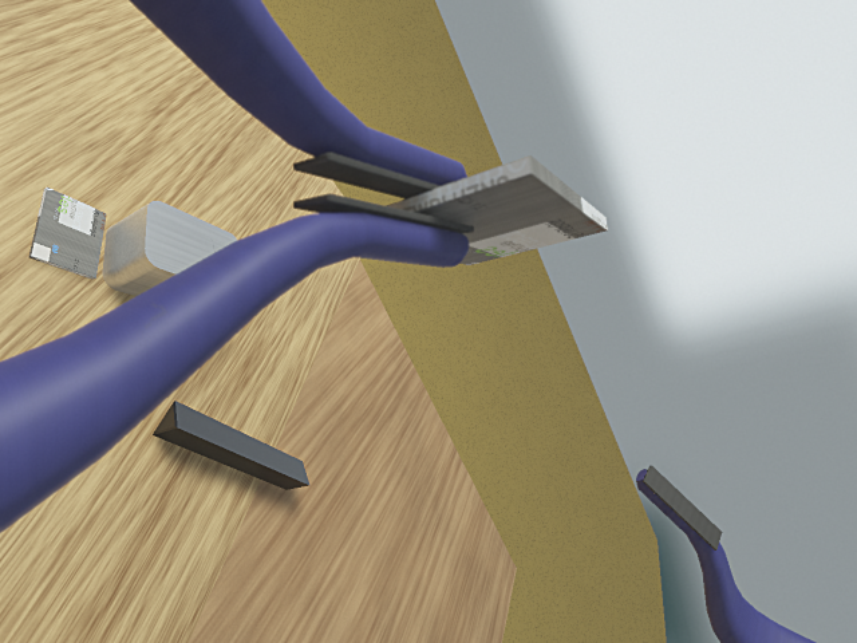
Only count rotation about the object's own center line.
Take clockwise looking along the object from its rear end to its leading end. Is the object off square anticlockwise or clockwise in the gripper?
anticlockwise
